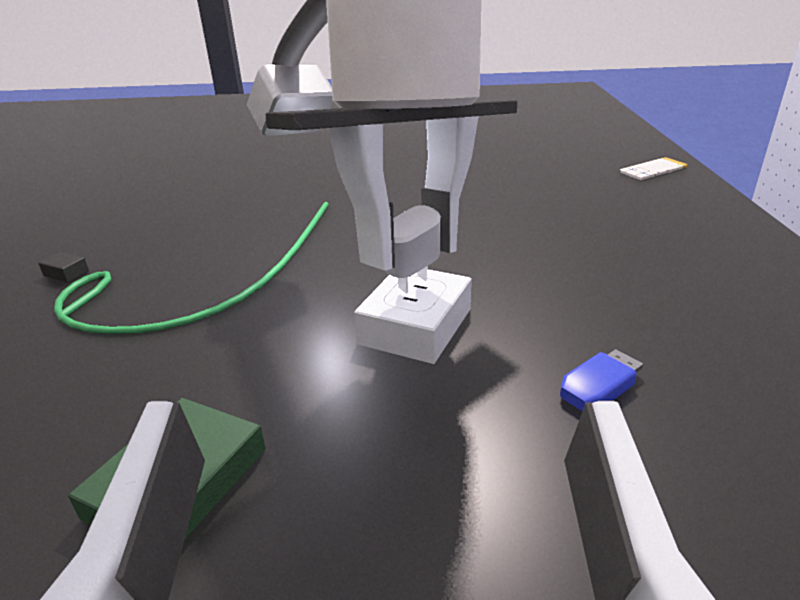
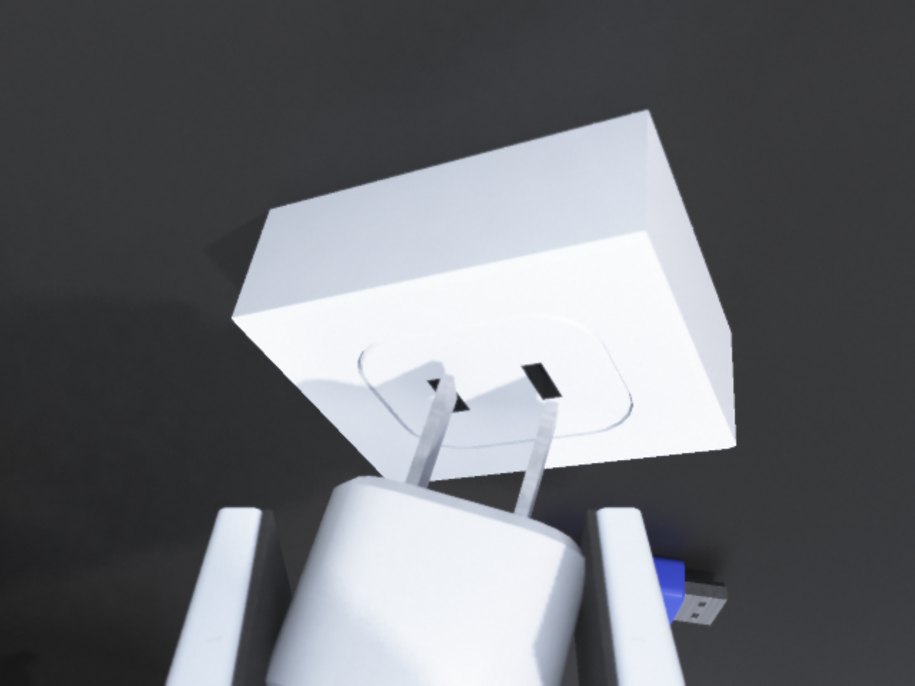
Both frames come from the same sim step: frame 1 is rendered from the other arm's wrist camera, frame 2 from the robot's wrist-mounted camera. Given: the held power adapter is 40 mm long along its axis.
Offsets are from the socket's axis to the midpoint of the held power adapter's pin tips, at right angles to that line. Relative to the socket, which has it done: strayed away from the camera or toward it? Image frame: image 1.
away
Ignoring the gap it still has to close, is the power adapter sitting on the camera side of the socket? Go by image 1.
No
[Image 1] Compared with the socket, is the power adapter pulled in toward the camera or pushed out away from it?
Pushed out
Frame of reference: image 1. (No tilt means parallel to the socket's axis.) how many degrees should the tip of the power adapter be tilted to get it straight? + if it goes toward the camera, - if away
+14°
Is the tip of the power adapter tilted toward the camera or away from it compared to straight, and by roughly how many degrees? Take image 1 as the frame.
Away from the camera, 14°
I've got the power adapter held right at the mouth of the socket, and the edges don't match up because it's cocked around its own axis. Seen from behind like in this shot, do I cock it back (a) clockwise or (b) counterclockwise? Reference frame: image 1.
b
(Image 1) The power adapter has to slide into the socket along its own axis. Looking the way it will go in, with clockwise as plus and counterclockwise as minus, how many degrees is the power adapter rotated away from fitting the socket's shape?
+25°
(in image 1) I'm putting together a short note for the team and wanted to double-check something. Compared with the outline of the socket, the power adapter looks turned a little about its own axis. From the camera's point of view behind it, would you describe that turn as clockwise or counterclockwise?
Clockwise
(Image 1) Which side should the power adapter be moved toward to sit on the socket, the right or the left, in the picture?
right
